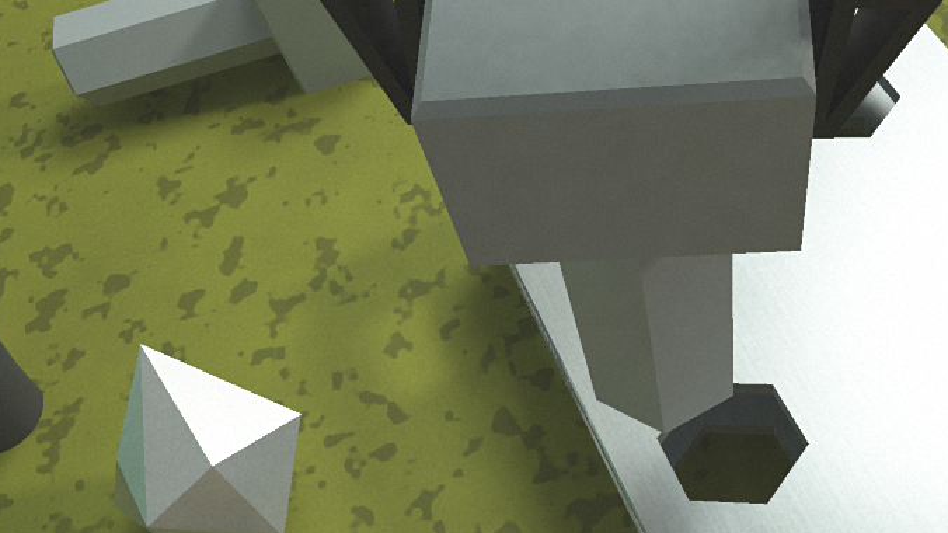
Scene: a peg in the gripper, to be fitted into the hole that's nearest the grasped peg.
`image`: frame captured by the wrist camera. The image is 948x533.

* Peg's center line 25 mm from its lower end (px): (652, 273)
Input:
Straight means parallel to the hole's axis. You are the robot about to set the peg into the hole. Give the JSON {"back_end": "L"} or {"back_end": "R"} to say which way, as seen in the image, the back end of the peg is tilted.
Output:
{"back_end": "R"}
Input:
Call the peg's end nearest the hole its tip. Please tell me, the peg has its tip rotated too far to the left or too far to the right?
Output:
Too far to the left.
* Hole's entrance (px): (731, 441)
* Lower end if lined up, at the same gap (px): (723, 369)
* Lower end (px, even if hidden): (664, 365)
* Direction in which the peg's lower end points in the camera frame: [0.12, 0.43, 0.90]
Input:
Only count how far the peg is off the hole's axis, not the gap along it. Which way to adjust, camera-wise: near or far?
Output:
Near.
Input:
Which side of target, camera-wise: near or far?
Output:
Far.
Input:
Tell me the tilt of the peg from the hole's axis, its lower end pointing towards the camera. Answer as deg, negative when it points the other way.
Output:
-2
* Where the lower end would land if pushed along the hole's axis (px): (679, 437)
